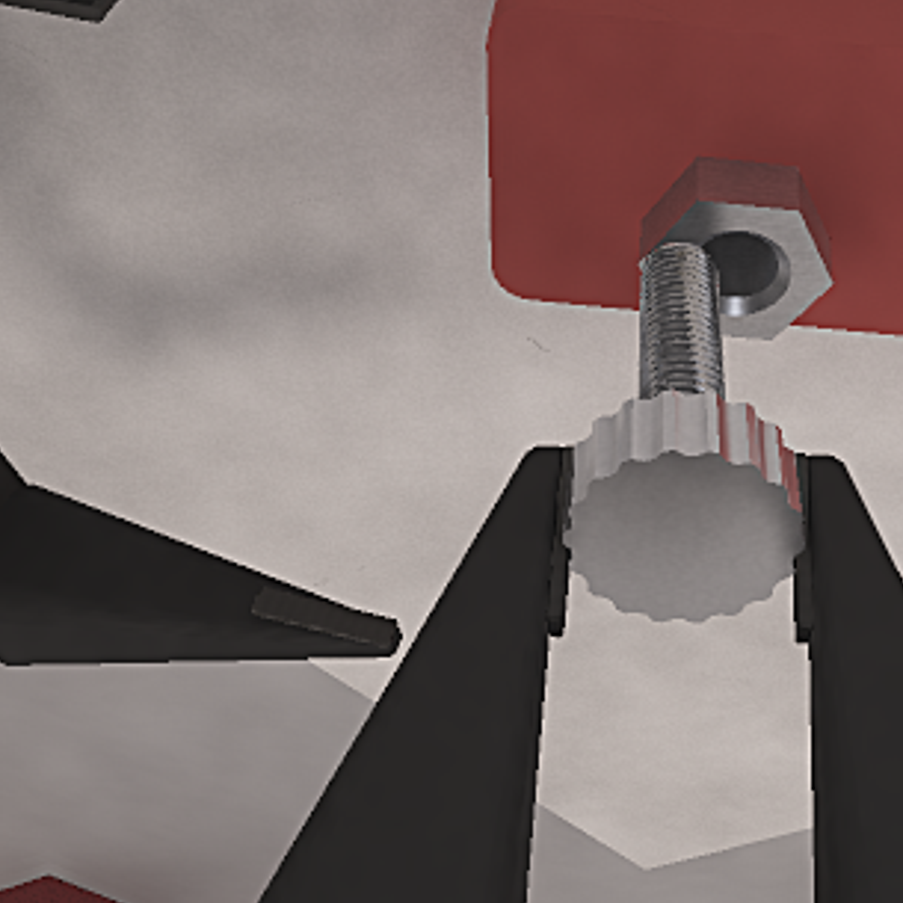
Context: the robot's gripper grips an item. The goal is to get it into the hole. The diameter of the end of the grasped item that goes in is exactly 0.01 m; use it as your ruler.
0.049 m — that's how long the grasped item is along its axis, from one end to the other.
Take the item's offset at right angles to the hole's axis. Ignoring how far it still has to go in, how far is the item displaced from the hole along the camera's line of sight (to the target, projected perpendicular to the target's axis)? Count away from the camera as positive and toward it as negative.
-2 mm
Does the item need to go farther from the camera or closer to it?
Farther from the camera, by 2 mm.
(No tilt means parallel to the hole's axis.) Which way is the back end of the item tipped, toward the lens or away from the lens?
Toward the lens
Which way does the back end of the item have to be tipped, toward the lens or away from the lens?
Away from the lens
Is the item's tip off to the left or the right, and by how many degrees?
The left, 2°
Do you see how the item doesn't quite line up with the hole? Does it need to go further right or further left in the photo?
It needs to go further right.
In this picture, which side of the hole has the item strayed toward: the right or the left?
It has strayed toward the left.
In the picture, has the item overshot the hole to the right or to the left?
It has overshot to the left.
